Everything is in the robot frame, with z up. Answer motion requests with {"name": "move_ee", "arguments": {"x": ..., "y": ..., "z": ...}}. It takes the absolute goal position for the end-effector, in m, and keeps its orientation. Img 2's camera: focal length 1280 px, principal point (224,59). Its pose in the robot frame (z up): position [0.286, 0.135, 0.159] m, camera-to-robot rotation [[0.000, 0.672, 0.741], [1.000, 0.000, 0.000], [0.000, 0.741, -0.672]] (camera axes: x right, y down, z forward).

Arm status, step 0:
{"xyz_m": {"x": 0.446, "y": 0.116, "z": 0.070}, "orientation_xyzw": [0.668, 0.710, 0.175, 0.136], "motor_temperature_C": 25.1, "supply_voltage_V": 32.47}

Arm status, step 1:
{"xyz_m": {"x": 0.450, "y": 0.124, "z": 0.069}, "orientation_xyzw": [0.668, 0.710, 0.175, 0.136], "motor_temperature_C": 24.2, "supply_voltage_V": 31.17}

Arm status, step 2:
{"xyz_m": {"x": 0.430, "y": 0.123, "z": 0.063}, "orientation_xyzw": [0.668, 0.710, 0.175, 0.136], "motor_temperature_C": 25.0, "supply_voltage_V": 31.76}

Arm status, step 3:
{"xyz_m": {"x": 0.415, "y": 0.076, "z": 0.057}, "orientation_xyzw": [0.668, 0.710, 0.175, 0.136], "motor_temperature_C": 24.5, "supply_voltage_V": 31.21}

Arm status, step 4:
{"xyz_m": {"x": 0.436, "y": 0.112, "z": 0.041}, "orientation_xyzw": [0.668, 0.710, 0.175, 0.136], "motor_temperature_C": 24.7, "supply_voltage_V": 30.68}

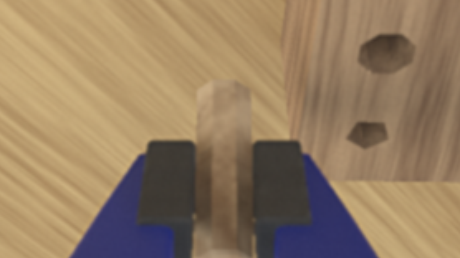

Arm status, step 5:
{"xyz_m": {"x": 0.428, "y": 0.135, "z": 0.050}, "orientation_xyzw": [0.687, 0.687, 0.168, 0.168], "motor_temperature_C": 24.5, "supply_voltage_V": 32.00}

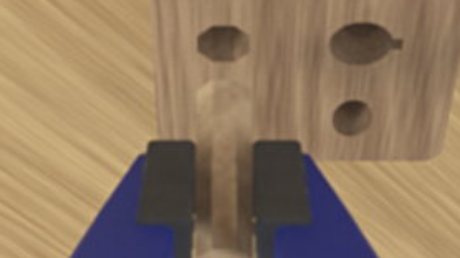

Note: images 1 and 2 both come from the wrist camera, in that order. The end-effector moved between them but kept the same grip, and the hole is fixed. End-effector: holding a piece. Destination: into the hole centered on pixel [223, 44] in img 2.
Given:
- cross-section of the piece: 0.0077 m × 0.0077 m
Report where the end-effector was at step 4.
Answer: {"x": 0.436, "y": 0.112, "z": 0.041}
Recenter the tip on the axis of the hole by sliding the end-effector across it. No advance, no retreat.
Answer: {"name": "move_ee", "arguments": {"x": 0.428, "y": 0.135, "z": 0.050}}
